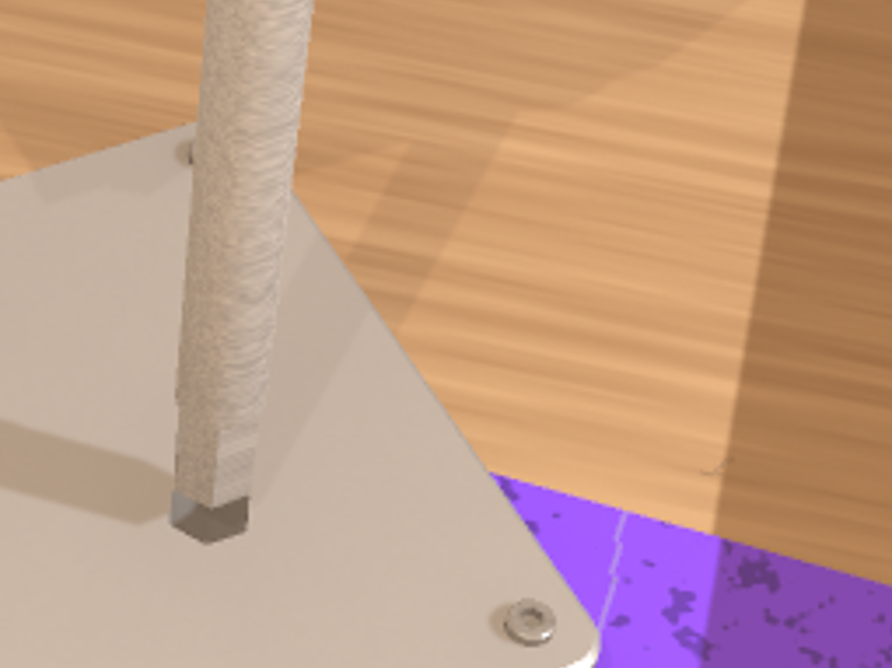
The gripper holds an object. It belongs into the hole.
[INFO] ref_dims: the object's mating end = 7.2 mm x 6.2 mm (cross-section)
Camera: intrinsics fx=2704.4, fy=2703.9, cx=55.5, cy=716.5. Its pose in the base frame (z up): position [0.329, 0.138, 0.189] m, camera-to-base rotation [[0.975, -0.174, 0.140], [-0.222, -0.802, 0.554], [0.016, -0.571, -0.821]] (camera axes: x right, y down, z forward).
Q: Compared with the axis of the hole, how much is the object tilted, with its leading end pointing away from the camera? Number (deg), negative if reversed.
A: -1
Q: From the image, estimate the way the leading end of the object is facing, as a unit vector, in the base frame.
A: [-0.01, -0.02, -1.00]
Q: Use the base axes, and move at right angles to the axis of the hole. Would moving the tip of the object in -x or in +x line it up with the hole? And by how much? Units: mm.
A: 0 mm
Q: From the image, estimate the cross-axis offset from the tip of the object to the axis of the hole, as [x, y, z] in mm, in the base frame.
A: [0.0, 0.0, 0.0]
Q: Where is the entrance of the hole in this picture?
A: x=209, y=510
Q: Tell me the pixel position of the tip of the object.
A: x=212, y=478
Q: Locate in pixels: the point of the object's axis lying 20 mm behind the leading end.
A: x=229, y=306
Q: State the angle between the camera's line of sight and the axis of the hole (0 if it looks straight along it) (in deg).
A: 39
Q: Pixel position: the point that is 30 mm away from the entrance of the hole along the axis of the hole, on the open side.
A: x=234, y=256
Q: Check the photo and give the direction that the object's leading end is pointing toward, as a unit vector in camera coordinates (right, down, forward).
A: [-0.02, 0.59, 0.81]
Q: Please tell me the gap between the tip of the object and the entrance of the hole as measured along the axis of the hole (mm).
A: 4
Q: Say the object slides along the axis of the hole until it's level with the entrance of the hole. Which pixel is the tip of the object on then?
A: x=209, y=510
